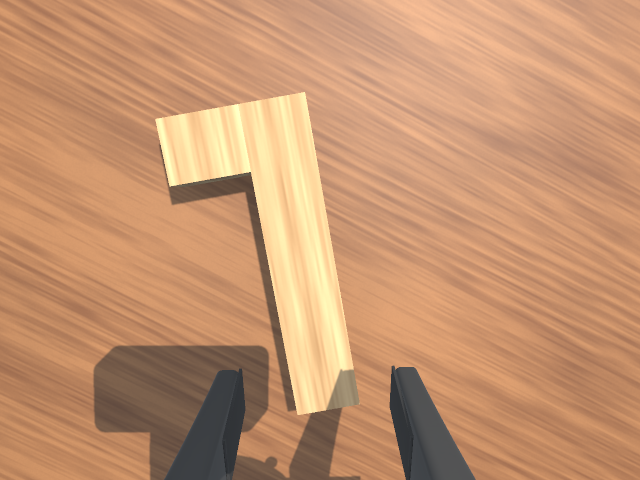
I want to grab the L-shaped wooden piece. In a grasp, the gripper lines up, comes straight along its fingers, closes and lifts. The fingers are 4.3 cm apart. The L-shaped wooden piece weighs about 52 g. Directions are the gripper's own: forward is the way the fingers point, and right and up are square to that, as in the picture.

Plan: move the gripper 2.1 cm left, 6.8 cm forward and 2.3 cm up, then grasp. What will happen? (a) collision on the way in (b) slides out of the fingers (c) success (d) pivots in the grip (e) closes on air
a

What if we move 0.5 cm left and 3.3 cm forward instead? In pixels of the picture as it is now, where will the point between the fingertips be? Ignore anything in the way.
[303, 328]
